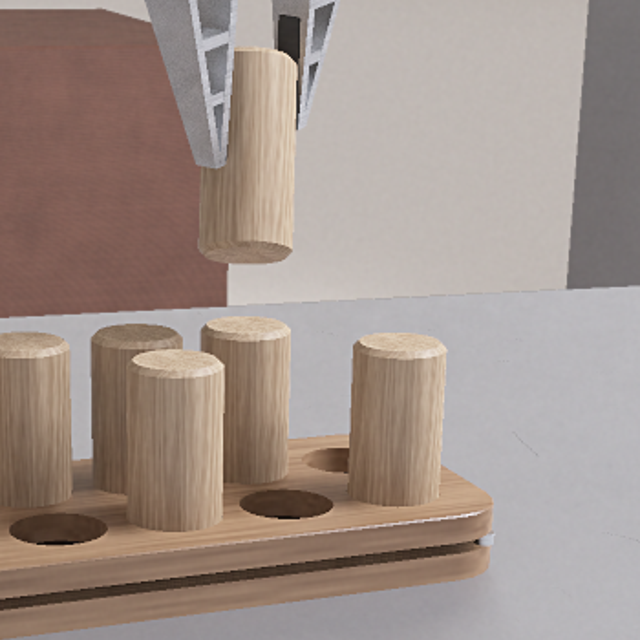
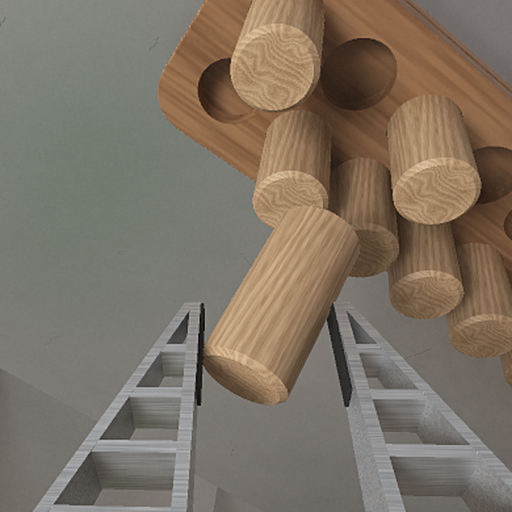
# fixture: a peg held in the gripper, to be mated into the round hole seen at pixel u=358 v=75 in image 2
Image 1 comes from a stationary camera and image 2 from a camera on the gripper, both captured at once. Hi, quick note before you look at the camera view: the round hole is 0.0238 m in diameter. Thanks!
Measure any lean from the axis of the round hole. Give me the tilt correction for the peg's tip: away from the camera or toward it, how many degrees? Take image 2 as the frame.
Away from the camera, 10°
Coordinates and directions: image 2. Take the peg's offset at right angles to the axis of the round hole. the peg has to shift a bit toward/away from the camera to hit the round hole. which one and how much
toward, 17.5 mm
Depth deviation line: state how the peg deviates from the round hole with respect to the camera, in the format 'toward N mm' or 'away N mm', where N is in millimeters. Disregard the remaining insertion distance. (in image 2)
away 17.5 mm
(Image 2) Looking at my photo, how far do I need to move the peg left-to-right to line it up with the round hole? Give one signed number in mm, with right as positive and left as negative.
+9.7 mm
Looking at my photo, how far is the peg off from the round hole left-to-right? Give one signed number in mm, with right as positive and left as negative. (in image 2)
-9.7 mm
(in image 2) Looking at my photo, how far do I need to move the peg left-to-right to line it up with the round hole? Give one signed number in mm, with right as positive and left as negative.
+9.7 mm
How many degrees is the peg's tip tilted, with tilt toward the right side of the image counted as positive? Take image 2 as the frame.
20°
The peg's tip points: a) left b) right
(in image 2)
b
